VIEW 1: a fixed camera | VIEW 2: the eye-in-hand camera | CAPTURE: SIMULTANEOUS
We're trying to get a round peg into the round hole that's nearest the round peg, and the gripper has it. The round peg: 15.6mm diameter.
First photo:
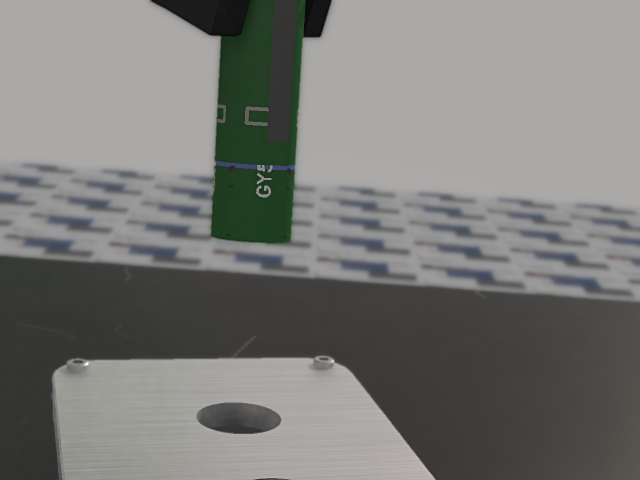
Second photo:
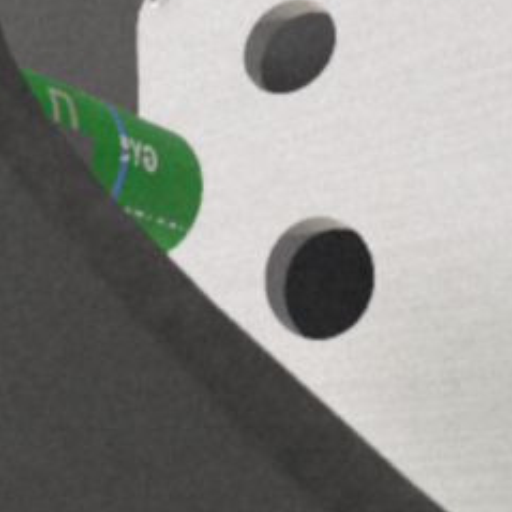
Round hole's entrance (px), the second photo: (317, 276)
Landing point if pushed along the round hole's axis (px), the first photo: (240, 416)
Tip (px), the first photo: (250, 237)
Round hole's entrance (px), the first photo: (238, 417)
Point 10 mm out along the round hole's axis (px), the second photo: (276, 253)
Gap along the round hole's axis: 37 mm
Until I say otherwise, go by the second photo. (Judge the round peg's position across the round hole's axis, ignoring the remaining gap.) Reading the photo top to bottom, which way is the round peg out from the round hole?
Toward the bottom
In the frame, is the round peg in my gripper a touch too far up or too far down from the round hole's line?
down
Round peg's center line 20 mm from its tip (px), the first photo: (256, 133)
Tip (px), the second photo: (149, 191)
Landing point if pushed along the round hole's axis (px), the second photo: (315, 283)
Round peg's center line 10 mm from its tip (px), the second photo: (95, 171)
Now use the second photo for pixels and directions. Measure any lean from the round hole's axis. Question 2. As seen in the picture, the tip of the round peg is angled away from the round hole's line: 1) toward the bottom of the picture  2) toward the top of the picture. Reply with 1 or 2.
2
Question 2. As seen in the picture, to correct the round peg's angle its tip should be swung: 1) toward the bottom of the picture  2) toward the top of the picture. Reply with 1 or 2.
1
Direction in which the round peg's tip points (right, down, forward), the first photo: [-0.06, 0.99, 0.12]
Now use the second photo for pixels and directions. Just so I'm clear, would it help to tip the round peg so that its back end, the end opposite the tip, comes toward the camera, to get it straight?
No
